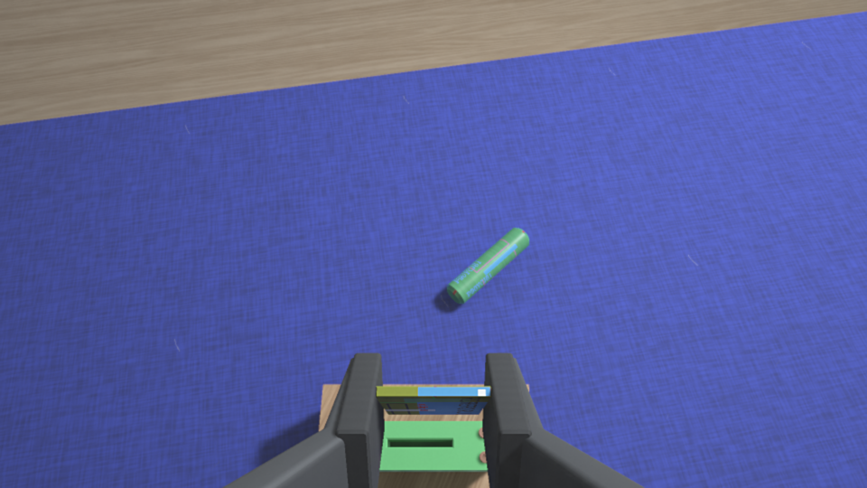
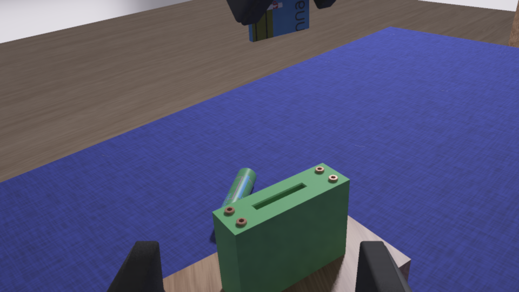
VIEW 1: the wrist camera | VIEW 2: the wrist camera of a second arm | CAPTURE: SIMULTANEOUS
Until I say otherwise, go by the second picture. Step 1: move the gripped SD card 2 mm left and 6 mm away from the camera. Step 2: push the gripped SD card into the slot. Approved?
No. That move goes the wrong way. Shift the gripped SD card 2 mm left and 6 mm towards the camera. Then slide it straight in.
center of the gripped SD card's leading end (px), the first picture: (433, 410)
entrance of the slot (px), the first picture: (419, 443)
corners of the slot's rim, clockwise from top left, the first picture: (387, 439), (452, 439), (452, 447), (387, 447)
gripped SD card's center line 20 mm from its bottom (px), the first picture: (433, 399)
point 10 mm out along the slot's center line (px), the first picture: (419, 441)
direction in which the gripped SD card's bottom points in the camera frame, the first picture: [0.00, 0.43, 0.90]
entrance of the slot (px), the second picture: (280, 195)
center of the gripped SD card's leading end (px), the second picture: (280, 34)
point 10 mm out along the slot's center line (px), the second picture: (279, 174)
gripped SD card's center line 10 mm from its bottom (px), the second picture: (279, 4)
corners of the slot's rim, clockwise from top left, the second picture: (252, 205), (301, 183), (305, 186), (256, 209)
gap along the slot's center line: 63 mm
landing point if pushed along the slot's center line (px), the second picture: (284, 186)
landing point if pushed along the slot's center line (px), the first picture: (434, 431)
